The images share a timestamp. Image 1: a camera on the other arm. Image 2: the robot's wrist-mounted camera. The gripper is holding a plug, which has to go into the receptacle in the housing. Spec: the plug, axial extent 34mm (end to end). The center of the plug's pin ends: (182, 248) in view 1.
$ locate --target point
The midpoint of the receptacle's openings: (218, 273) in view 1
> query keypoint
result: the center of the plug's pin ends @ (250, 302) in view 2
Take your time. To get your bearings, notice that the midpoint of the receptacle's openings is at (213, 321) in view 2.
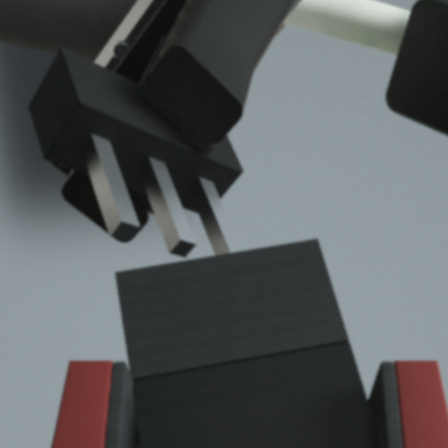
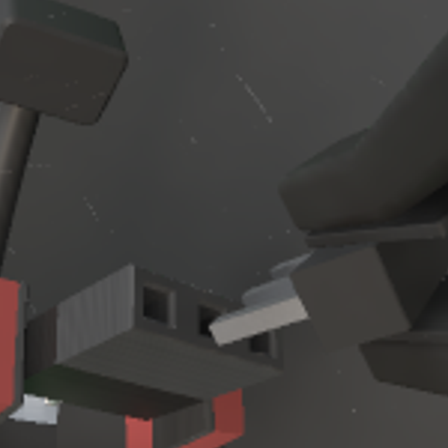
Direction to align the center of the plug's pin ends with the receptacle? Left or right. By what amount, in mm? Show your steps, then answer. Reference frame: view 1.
Leading end at (182, 248), receptacle at (218, 273)
Gap along the axis ≈ 3.6 mm
Pushed straight in, it lands at (186, 265)
Its miss has a component of 29.9 px left
Scale that way ≈ 5.71 px/mm
Offset = 29.9 / 5.71 = 5.2 mm
Final answer: 5.2 mm right
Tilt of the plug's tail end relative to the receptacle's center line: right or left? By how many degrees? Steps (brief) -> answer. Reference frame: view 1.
Leading end at (182, 248)
30 mm back along its center line: (137, 130)
If it were straight, that would be at (157, 126)
The difference has a component of 20.7 px left
At about 5.21 px/mm, that's 20.7 / 5.21 = 4.0 mm
Its tail end leans asin(4.0 / 30) = 8° that way, so its leading end points right
Final answer: 8° left
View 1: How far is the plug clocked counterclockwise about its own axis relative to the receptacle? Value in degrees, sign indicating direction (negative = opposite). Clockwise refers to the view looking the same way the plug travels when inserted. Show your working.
Across its leading end, its midline runs from (177, 255) to (188, 241)
Matched to the receptacle, that would run from (183, 255) to (181, 242)
So it's rolled about 41° counterclockwise
Final answer: 41
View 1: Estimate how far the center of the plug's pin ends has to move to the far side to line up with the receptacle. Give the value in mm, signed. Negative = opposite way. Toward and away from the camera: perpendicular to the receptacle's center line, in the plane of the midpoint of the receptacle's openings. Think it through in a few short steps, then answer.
View 1: leading end at (182, 248), receptacle at (218, 273)
View 2: leading end at (250, 302), receptacle at (213, 321)
Let g be the gap along the axis, d the offset away from view 1's camera, and s the offset to the right in view 1
s ≈ -5.2 mm
In view 1 it looks 5.5 mm out along the axis: 0.8 g - 0.6 d - 0.02 s = 5.5
In view 2 it looks -0.5 mm across the axis (down is positive): 0.83 d - 0.56 s = -0.5
Solving: g = 3.7 mm, d = -4.1 mm
Final answer: 4.1
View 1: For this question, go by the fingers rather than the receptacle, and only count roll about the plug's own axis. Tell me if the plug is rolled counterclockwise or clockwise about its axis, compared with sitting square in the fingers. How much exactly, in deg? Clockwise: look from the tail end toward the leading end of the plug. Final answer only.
5° clockwise
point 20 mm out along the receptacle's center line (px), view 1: (199, 189)
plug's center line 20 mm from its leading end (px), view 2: (348, 269)
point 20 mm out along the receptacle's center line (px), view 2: (300, 283)
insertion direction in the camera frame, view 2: [-0.76, 0.31, 0.57]
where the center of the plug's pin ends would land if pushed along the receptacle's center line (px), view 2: (235, 308)
